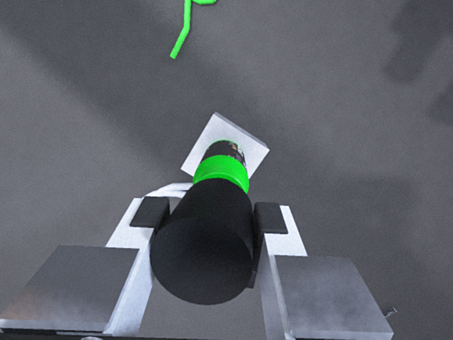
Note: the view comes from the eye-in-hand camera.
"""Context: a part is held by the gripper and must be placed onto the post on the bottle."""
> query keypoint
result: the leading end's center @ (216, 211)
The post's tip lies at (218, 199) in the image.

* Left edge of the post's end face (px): (191, 195)
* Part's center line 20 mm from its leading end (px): (207, 240)
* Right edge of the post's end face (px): (245, 203)
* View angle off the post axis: 25 deg
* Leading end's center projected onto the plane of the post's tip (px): (218, 199)
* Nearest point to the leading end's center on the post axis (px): (216, 211)
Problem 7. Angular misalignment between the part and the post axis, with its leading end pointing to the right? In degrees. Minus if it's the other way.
5
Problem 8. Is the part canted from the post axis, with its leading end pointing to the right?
Yes
